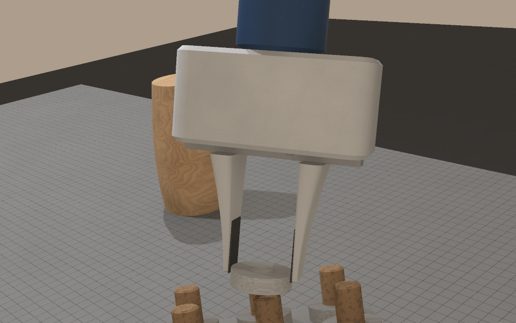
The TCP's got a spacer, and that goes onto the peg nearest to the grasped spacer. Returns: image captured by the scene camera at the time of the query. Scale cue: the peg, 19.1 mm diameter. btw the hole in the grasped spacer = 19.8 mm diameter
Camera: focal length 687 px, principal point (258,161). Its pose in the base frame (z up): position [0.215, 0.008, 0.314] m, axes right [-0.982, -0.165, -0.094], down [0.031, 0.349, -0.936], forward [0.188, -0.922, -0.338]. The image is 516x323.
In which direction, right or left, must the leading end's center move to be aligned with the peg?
Right
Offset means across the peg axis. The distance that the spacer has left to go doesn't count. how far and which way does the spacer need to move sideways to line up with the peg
3.0 mm right
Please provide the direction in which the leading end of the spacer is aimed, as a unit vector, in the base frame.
[0.13, 0.25, -0.96]
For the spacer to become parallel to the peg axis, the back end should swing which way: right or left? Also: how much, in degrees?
Left, 11°
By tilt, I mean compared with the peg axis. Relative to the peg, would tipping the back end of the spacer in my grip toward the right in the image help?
No
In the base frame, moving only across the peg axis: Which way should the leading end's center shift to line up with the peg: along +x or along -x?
-x
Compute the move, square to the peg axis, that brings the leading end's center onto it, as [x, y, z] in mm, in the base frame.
[-2.3, -3.6, -0.8]
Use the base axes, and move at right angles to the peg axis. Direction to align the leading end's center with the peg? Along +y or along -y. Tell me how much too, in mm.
-y, 3.6 mm
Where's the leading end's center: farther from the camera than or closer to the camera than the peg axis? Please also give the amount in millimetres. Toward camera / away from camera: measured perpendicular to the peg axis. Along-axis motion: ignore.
Hard to tell from this view: somewhere between 11.0 mm closer and 1.0 mm farther. I'd look again from closer, or from another side.
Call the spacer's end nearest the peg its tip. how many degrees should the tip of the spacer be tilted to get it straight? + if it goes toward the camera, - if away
+4°
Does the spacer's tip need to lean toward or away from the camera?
It needs to lean toward the camera.
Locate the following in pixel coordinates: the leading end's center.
(260,285)
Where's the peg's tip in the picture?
(266,295)
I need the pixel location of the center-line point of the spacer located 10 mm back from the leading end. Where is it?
(261,271)
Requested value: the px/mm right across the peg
1.5
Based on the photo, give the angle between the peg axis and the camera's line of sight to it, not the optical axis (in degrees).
75°
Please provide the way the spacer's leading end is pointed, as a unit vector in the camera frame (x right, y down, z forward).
[-0.08, 0.99, 0.12]
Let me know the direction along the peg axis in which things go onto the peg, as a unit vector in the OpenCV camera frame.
[0.12, 0.99, 0.06]
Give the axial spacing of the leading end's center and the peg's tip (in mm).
8.0 mm
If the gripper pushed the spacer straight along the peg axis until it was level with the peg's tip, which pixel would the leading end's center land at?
(262,297)
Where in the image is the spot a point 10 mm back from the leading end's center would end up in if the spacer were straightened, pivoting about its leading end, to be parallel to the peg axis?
(258,271)
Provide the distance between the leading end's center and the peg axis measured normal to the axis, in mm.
4.3 mm
